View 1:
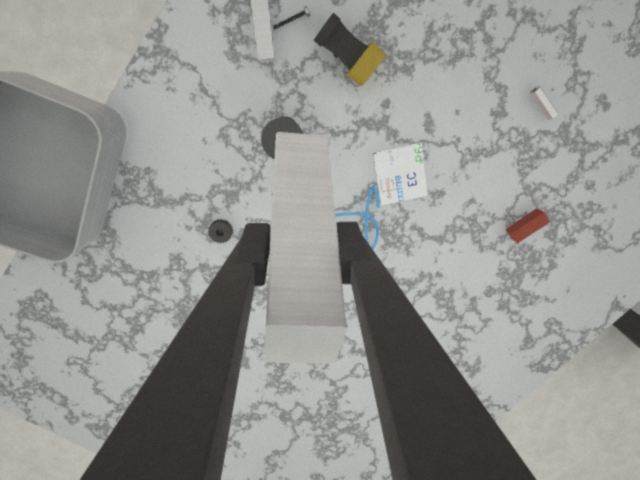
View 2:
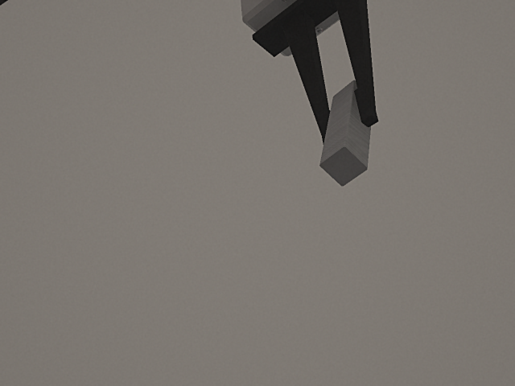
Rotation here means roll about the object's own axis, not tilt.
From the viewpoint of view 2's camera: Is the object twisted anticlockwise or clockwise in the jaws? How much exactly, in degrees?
anticlockwise, 6.0 deg
